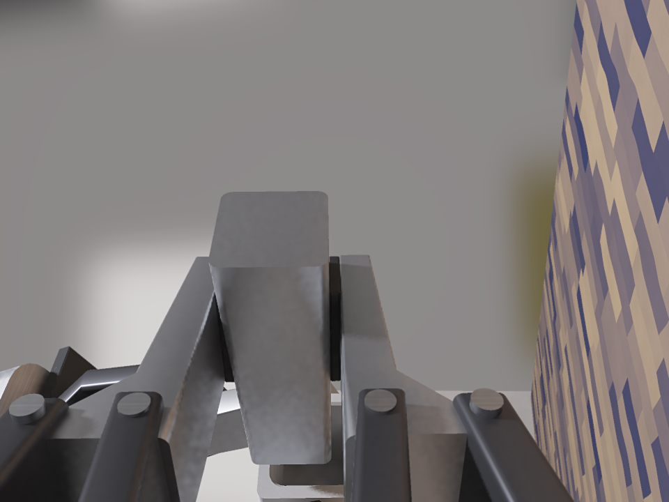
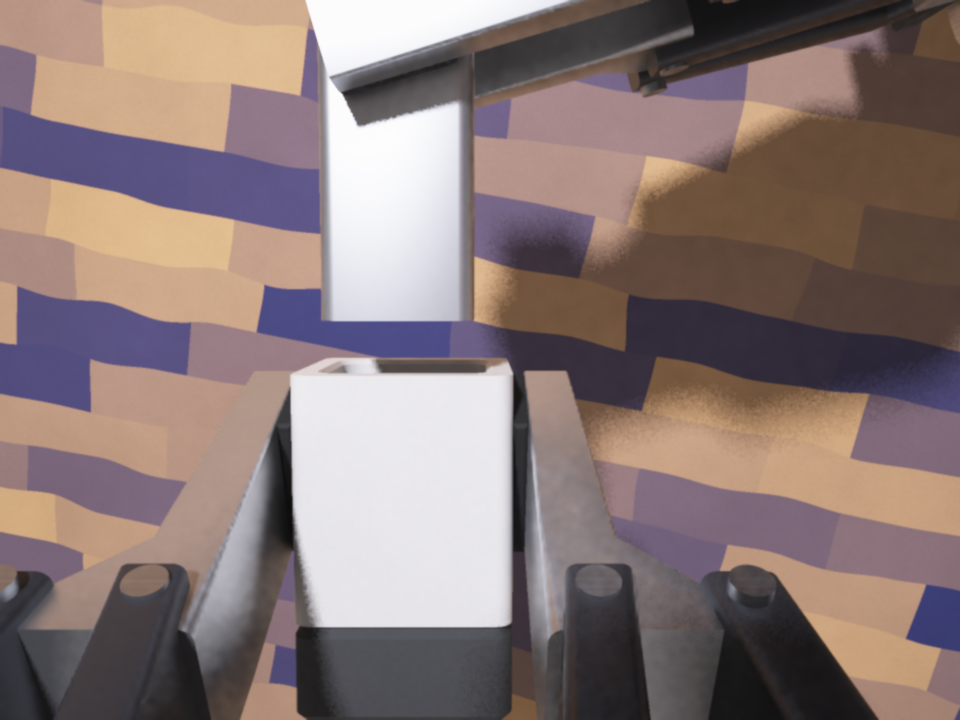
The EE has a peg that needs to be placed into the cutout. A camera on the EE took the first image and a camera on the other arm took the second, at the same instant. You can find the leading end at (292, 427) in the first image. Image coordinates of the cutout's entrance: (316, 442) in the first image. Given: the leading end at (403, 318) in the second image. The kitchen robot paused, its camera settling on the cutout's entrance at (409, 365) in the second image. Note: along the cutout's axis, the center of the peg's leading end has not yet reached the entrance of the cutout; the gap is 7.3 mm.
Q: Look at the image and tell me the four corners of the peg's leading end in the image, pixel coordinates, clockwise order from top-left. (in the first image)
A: (257, 394), (331, 393), (331, 463), (250, 464)

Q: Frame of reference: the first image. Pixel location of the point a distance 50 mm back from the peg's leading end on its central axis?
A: (279, 300)

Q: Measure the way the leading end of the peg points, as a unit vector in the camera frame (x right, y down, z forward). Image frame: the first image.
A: [0.00, 0.72, 0.69]

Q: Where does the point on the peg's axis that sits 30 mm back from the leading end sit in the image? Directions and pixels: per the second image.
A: (401, 103)

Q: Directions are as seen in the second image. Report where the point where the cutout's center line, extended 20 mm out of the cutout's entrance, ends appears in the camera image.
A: (408, 231)

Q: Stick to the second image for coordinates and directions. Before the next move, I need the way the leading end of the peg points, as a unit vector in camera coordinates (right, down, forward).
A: [0.00, 1.00, 0.08]

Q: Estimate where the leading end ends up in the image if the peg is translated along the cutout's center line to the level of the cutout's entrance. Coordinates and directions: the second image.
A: (403, 369)

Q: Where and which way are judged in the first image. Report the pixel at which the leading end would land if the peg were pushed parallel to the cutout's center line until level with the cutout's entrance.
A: (294, 441)

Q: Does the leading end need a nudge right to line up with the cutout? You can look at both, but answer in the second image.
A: Yes

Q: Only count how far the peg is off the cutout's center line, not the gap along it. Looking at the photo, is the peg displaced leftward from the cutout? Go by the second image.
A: Yes

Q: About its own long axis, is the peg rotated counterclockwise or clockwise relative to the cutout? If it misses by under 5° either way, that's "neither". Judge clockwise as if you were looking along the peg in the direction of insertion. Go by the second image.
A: neither

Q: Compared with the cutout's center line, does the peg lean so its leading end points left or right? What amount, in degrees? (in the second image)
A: 0°

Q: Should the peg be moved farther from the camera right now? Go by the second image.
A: Yes

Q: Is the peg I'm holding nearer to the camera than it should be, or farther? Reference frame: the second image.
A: It's nearer than it should be.
